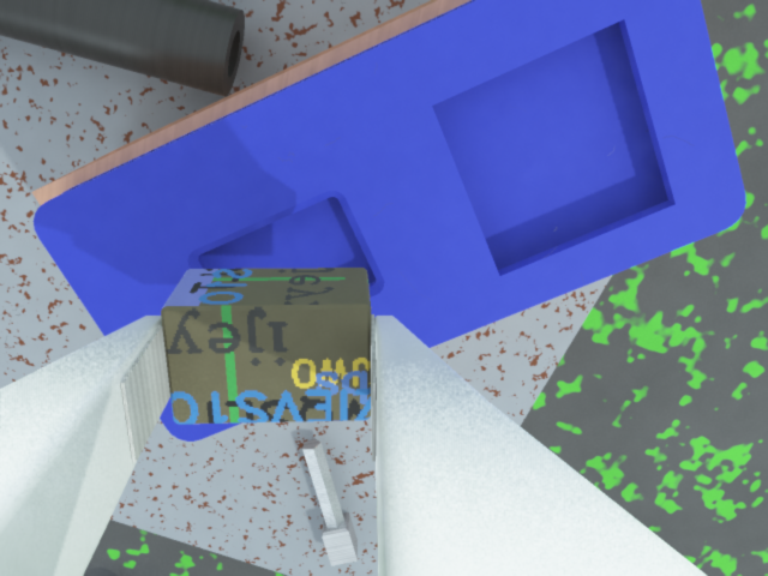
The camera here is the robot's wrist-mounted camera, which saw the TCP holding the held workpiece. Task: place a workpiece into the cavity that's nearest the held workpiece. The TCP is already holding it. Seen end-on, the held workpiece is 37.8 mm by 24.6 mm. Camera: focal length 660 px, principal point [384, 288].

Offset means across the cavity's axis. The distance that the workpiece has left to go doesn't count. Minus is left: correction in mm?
-1.5 mm
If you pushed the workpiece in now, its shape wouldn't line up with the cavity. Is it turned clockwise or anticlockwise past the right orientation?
It's turned clockwise past it.
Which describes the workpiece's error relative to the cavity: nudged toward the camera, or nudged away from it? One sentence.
It's nudged away from the camera.
